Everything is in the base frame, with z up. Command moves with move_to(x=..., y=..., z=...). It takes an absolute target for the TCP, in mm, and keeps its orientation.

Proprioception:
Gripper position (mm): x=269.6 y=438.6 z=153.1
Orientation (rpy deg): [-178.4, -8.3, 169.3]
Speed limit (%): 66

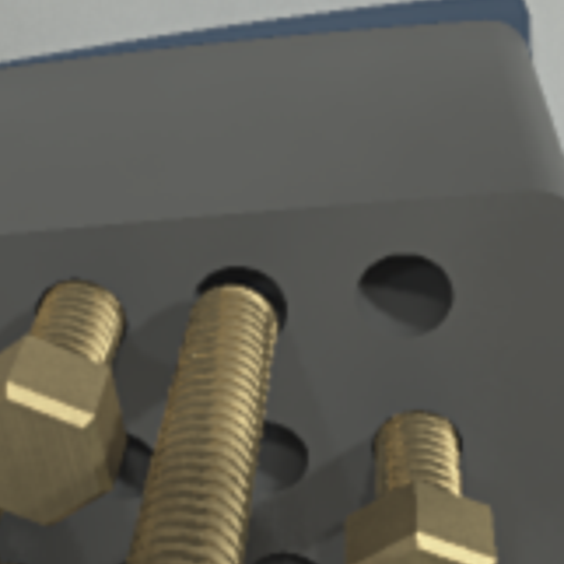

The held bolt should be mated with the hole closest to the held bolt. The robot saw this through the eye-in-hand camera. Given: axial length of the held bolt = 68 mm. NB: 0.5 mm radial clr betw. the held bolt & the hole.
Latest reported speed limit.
66%

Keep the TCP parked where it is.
move_to(x=269.6, y=438.6, z=153.1)
